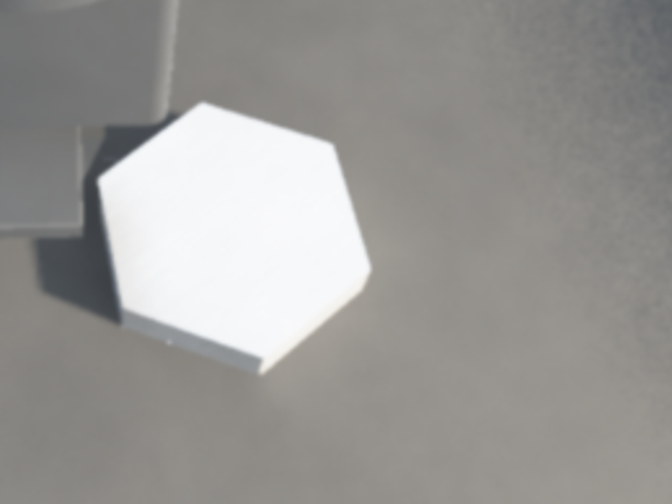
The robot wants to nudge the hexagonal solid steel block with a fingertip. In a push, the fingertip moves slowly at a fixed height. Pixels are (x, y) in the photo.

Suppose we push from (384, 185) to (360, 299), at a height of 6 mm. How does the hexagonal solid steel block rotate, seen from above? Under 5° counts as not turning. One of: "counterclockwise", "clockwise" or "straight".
clockwise
